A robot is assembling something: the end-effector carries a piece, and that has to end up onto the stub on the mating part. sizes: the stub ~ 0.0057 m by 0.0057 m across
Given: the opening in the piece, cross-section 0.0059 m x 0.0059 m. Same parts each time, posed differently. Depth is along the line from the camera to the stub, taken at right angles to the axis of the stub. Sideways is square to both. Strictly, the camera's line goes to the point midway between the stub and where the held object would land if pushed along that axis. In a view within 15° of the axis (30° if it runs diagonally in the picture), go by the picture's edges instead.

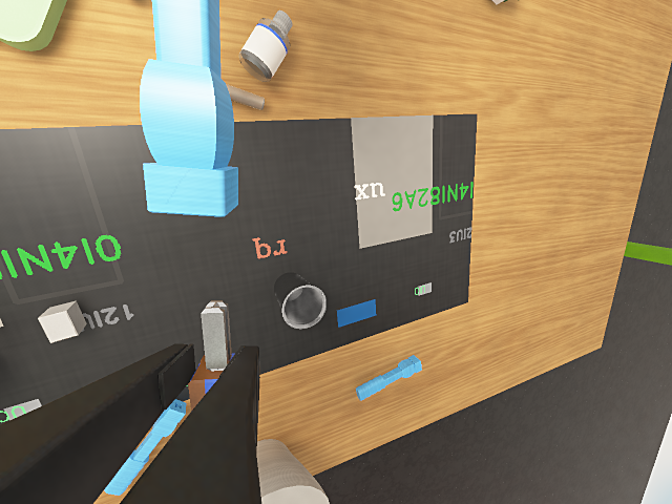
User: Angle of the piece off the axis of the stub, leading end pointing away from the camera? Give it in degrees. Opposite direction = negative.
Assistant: 5
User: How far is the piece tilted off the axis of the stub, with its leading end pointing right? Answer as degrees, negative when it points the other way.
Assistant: -2
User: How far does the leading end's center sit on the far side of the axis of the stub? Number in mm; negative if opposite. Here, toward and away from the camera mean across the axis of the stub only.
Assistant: -10.5
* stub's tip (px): (214, 304)

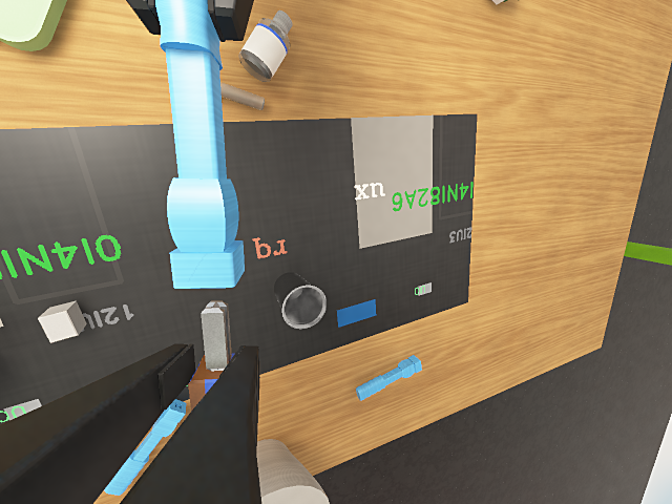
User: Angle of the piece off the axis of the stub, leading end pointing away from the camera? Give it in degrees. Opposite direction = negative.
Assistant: 0
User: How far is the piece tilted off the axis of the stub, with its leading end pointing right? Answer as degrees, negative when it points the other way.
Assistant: 0
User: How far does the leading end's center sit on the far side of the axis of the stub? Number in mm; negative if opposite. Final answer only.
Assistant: 0.0
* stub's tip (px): (214, 304)

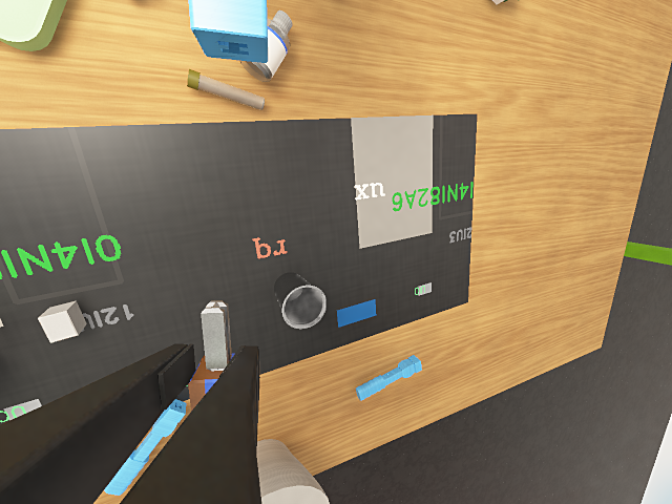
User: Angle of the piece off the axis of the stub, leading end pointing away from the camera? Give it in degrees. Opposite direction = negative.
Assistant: 0
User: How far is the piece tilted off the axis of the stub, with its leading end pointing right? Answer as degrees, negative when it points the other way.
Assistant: 0
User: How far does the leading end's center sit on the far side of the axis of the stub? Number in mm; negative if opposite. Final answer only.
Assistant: -4.3
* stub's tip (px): (214, 304)

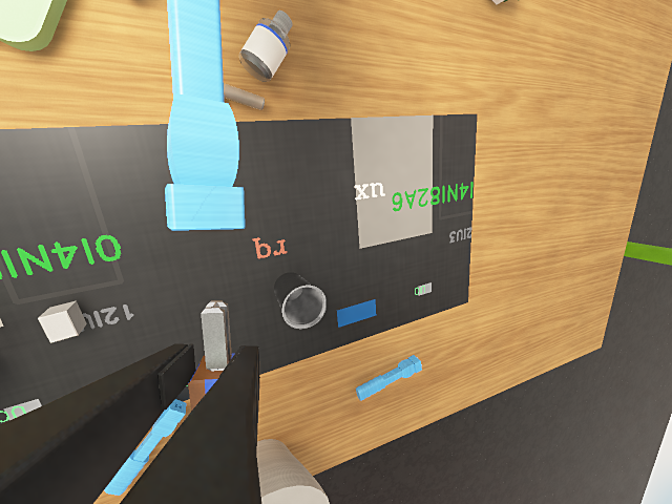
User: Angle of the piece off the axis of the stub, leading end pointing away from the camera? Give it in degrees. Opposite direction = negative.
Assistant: -7
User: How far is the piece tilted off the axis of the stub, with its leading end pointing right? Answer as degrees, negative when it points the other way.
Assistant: -2
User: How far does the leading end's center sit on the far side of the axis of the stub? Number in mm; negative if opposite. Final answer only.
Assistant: -8.9
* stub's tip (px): (214, 304)

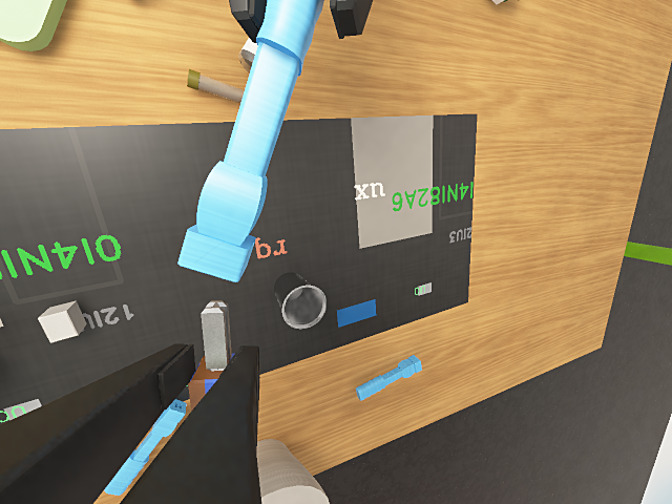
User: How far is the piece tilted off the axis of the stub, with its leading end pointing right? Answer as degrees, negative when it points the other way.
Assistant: -19
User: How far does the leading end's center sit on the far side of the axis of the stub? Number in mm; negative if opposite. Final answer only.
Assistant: -1.0
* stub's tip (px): (214, 304)

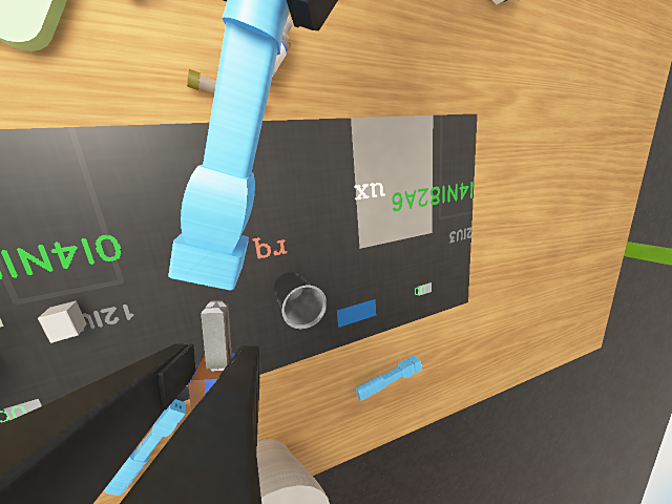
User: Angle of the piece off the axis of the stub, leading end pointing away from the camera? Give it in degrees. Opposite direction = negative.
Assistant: 12
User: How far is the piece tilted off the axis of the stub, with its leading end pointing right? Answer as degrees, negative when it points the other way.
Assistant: -13
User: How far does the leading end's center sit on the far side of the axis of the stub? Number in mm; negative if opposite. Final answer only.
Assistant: -3.8
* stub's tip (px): (214, 304)

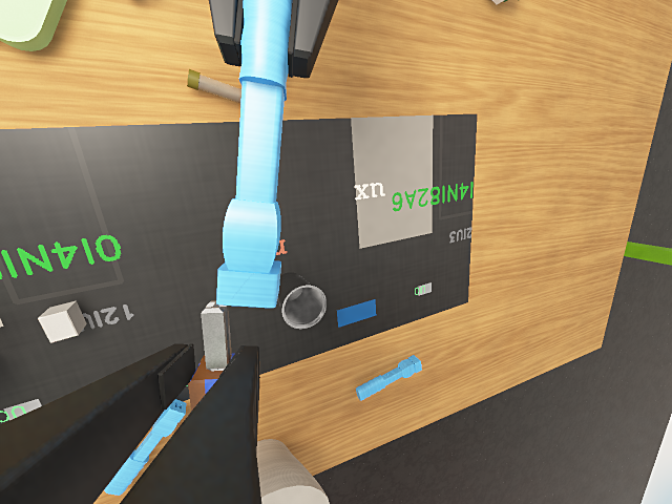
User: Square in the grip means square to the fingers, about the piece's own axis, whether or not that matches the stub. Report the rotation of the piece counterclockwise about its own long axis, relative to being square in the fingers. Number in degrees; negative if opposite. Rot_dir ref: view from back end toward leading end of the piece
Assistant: 0
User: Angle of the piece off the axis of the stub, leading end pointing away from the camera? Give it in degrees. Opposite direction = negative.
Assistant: -1
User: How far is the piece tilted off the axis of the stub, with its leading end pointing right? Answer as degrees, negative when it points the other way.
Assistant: -6
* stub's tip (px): (214, 304)

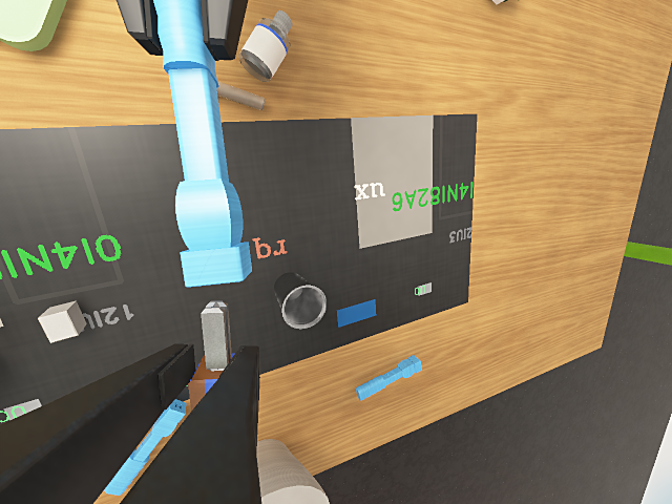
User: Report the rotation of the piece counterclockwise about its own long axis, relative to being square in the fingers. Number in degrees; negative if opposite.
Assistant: 0
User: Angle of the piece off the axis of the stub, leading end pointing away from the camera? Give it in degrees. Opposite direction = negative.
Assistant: -8
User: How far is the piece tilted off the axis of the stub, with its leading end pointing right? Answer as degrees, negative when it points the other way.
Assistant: 3
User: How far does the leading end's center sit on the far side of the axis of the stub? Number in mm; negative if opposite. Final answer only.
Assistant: 2.0
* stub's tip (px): (214, 304)
